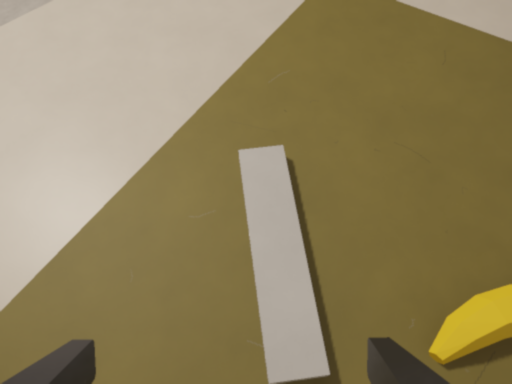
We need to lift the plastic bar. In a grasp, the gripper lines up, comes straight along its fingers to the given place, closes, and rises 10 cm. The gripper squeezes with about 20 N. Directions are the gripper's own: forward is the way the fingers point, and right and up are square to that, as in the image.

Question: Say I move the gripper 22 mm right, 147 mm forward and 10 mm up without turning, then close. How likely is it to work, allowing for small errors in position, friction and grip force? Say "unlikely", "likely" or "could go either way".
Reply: could go either way

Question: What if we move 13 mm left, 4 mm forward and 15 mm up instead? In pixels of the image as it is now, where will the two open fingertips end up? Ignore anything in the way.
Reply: (60, 310) and (327, 308)

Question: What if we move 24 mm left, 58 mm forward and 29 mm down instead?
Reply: (99, 351) and (283, 350)

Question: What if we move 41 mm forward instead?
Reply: (135, 308) and (340, 307)

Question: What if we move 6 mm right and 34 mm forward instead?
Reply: (142, 316) and (358, 314)

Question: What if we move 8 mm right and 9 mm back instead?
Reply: (108, 372) and (401, 370)
